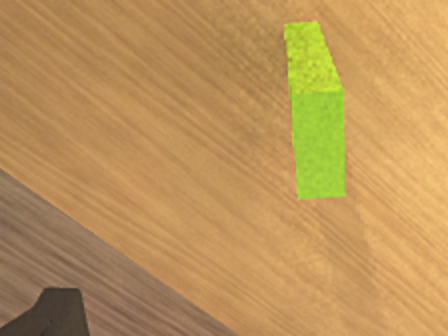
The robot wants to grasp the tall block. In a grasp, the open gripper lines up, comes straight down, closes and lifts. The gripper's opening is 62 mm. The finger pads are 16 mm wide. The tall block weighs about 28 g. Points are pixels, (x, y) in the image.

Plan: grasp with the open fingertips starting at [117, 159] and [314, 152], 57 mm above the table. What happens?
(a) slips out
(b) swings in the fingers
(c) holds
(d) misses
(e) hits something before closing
e
